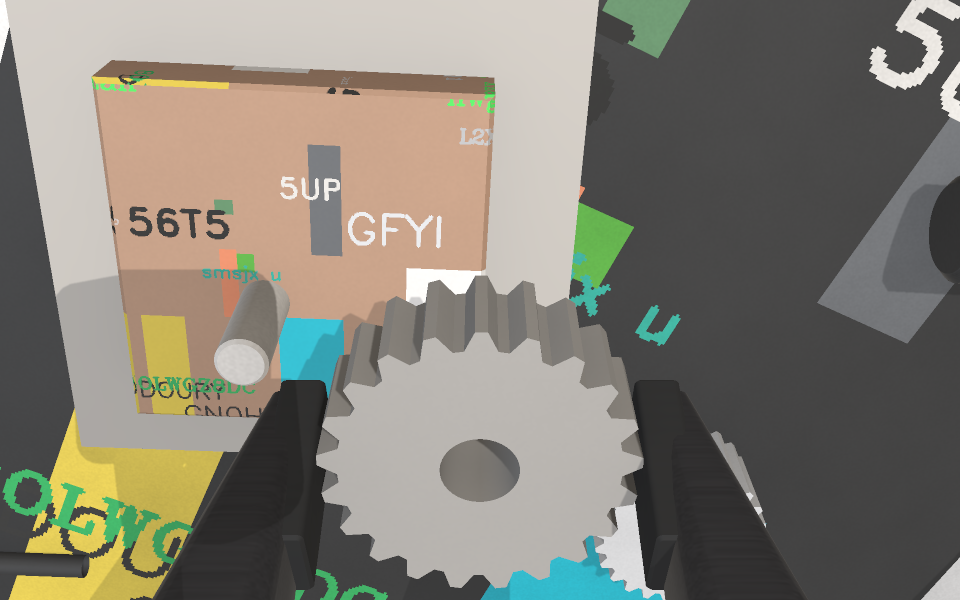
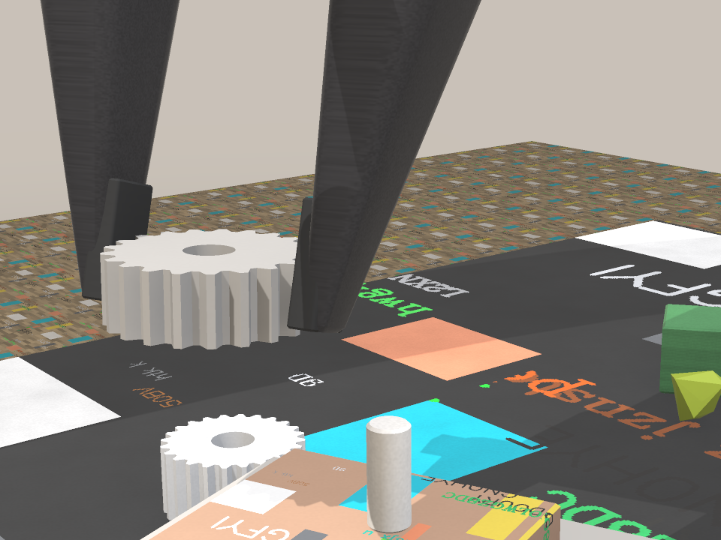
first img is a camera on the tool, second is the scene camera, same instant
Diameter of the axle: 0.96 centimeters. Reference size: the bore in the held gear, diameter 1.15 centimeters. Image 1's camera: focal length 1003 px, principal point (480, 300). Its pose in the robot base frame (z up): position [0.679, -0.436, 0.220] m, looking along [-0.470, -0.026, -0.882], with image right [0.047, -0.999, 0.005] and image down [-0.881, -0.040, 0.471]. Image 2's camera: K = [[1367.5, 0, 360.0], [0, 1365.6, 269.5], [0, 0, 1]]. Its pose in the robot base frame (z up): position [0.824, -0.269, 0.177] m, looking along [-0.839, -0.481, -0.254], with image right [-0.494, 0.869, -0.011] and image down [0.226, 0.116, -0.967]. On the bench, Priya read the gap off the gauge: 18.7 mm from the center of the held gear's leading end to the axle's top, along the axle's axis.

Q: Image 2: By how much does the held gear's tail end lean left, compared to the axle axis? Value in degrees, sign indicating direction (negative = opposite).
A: -1

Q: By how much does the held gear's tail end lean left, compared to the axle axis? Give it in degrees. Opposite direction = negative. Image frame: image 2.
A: -1

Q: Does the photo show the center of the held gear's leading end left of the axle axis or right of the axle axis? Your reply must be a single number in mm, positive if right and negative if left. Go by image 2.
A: -37.9

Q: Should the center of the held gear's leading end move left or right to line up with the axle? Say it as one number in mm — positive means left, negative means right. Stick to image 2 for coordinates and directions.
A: -37.9

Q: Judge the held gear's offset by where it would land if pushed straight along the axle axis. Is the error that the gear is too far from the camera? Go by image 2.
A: Yes

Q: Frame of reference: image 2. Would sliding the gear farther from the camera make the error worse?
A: Yes

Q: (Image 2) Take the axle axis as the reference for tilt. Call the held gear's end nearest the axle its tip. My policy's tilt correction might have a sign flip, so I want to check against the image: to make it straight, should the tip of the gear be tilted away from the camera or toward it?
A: The tip should be tilted away from the camera.

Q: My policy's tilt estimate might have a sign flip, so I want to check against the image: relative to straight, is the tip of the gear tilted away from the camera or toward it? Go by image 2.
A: The tip is tilted toward the camera.
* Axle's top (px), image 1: (240, 364)
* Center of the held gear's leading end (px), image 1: (479, 406)
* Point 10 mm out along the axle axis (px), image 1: (228, 396)
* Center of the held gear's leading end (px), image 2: (210, 319)
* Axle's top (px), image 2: (388, 422)
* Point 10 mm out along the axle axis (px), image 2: (388, 378)
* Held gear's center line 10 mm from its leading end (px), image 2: (209, 275)
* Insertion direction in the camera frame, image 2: [0.01, 0.97, 0.25]
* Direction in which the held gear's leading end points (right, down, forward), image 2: [-0.01, 0.97, 0.23]
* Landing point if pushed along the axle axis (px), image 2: (213, 399)
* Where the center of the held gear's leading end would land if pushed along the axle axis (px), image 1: (479, 345)

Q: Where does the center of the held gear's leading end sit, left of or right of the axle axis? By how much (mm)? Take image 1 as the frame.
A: 39.7 mm right

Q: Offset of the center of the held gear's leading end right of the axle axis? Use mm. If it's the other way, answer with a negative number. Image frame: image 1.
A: 39.7
